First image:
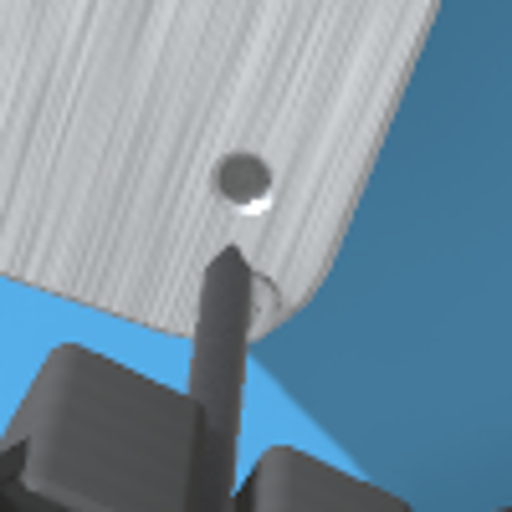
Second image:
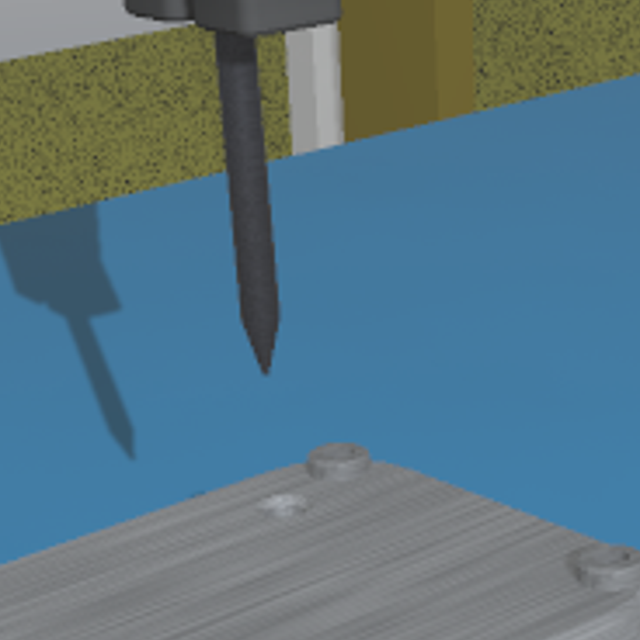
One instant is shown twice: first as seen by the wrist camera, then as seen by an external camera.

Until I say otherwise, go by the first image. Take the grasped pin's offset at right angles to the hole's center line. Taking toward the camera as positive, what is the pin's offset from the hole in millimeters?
0.9 mm
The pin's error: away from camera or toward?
Toward the camera.
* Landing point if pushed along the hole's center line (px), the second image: (275, 509)
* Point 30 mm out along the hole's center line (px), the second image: (262, 188)
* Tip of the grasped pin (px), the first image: (232, 245)
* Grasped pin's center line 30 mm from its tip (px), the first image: (205, 469)
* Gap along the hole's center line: 13.1 mm
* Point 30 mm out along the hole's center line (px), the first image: (202, 368)
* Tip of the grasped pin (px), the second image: (265, 374)
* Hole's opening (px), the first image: (243, 183)
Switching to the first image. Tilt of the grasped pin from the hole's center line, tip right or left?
Left
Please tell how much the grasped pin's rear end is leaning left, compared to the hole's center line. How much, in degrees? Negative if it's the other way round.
-2
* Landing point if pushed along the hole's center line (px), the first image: (248, 173)
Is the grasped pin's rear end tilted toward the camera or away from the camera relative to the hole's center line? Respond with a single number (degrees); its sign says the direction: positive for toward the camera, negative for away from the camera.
0
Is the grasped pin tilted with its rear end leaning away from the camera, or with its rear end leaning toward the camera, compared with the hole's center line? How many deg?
0 degrees
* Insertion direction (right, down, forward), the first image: [0.04, -0.44, 0.90]
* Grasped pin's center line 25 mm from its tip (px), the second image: (240, 96)
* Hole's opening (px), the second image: (283, 506)
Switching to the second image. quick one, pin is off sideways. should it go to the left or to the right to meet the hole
to the right
